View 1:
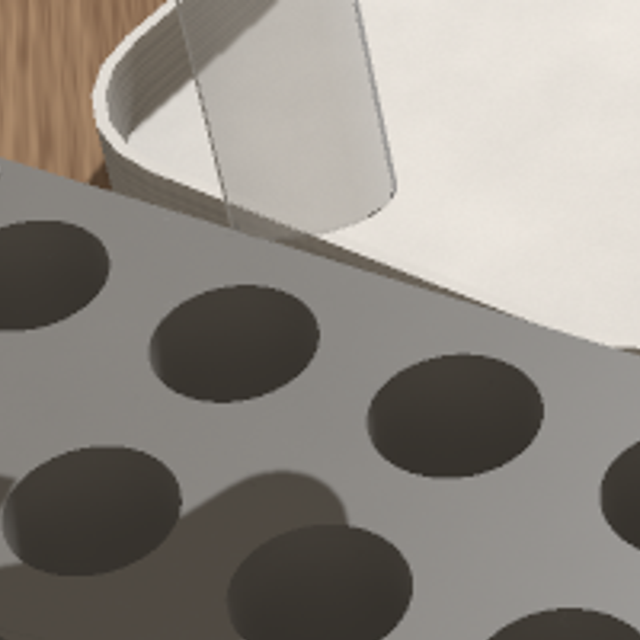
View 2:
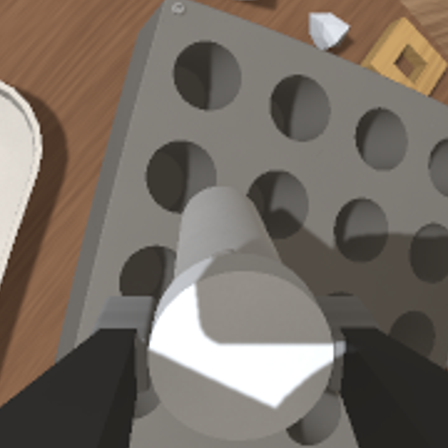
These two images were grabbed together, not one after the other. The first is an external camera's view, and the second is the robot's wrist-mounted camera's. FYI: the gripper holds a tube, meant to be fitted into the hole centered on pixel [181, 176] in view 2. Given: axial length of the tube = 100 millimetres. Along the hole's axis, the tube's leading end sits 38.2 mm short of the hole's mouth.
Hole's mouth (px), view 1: (455, 415)
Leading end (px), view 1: (314, 209)
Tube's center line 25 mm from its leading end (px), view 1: (274, 34)
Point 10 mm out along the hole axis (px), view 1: (448, 365)
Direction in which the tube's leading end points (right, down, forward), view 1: [0.17, 0.84, 0.52]
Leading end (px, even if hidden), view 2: (220, 224)
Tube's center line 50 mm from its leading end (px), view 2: (227, 270)
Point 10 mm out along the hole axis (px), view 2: (189, 175)
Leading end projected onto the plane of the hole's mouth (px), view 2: (185, 221)
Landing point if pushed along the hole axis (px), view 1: (349, 409)
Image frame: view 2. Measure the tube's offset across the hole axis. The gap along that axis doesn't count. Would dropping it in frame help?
No
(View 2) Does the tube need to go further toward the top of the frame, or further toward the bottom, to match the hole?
Further toward the top
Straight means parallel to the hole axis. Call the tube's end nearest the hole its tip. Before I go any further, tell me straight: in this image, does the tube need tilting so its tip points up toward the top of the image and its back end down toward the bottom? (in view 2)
No
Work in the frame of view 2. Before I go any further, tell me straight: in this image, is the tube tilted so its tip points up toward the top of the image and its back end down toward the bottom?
Yes
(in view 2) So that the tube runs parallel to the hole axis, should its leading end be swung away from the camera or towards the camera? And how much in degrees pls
Towards, 18 deg
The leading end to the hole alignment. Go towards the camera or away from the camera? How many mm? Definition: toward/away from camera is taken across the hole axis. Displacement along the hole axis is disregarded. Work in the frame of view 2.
Towards, 1 mm
